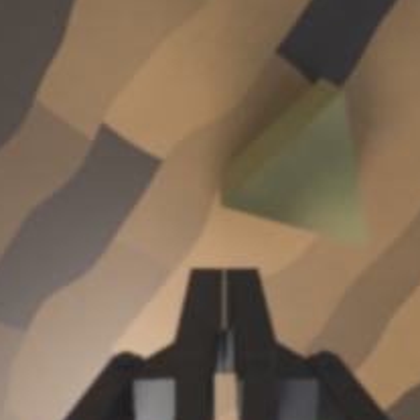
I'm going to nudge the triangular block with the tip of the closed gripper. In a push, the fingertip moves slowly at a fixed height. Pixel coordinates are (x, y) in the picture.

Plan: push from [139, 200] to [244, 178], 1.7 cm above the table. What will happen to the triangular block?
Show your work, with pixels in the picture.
In the picture, it goes mostly right.
The center of mass is at [302, 167].
The push's line passes through the center of mass.
Pushing right, through the center of mass, slides it with almost no turn.
Answer: It slides along with almost no turn.
